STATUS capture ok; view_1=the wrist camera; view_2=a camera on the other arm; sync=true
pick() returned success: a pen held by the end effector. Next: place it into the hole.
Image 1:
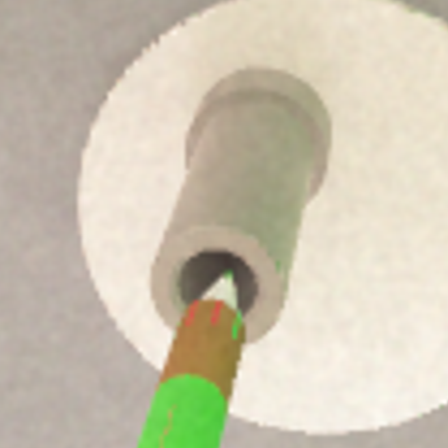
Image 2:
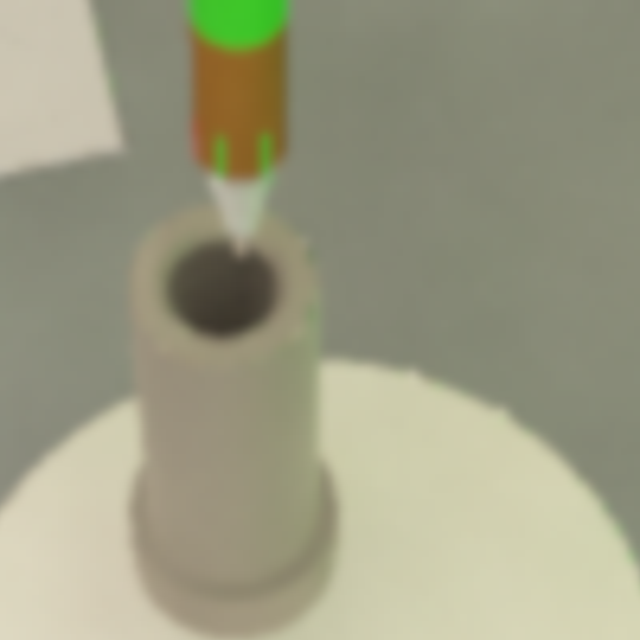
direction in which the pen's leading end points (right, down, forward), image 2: [-0.01, 0.51, 0.86]
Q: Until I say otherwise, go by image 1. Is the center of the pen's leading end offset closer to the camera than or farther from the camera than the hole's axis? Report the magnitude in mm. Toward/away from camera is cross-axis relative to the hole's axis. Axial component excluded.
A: closer, 3.1 mm
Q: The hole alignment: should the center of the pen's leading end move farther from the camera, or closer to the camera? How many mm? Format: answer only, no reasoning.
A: farther, 3.1 mm
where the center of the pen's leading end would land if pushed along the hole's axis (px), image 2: [242, 258]
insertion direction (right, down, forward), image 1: [0.22, -0.37, 0.90]
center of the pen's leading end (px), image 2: [241, 251]
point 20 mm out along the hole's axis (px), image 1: [195, 363]
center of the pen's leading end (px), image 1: [228, 275]
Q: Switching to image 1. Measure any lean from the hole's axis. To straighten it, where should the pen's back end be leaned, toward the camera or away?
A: It should be leaned away from the camera.
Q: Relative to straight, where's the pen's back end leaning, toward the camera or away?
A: It's leaning toward the camera.
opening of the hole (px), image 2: [222, 283]
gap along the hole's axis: 1.3 mm
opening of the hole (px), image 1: [216, 289]
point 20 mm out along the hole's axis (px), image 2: [216, 168]
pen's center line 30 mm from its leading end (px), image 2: [239, 58]
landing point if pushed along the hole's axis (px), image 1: [229, 270]
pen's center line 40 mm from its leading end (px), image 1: [185, 422]
